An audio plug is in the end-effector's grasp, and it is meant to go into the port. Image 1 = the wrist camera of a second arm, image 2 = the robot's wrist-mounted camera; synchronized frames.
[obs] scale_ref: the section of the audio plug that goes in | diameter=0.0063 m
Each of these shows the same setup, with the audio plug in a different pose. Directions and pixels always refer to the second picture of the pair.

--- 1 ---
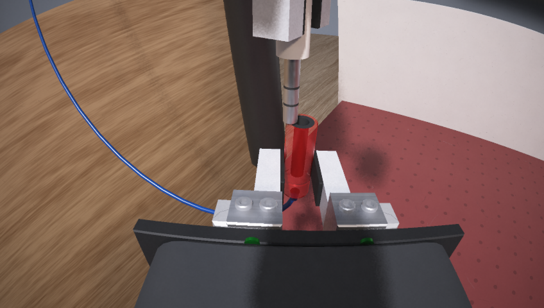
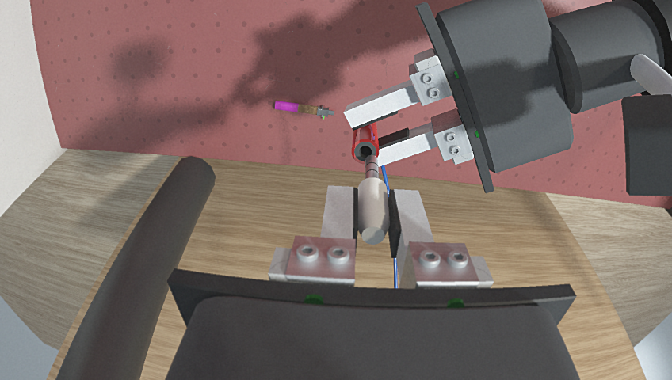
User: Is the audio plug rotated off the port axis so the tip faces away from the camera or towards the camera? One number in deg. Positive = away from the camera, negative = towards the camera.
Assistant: -1

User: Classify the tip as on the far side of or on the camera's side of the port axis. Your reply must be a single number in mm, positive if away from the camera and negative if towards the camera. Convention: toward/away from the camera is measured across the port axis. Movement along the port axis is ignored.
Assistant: 4

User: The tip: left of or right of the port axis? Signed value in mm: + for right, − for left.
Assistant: 3

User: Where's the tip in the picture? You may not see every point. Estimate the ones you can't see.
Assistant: (371, 159)

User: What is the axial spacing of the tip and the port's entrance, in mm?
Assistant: 0

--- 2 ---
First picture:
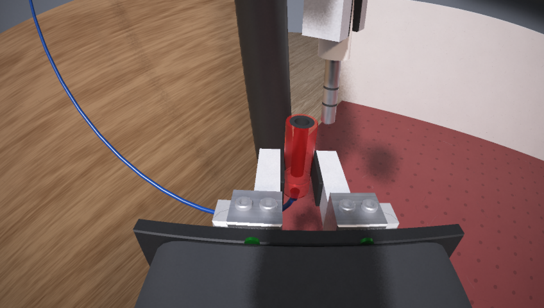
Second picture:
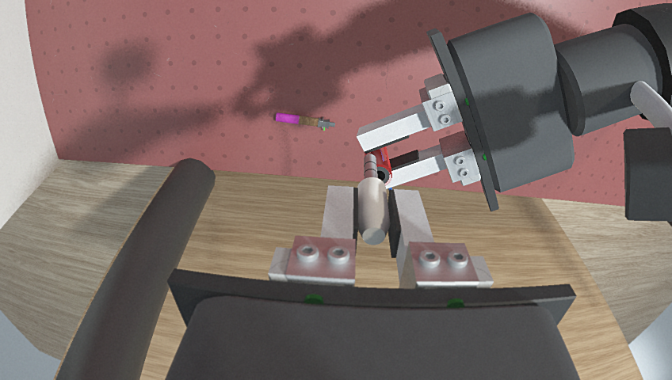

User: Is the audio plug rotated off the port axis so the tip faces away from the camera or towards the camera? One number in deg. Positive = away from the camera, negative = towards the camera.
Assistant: -2

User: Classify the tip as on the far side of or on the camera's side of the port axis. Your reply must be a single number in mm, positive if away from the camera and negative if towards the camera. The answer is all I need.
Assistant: -11

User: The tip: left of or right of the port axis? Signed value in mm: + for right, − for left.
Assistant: -4

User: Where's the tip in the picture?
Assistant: (369, 158)

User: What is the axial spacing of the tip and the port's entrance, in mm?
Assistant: 0
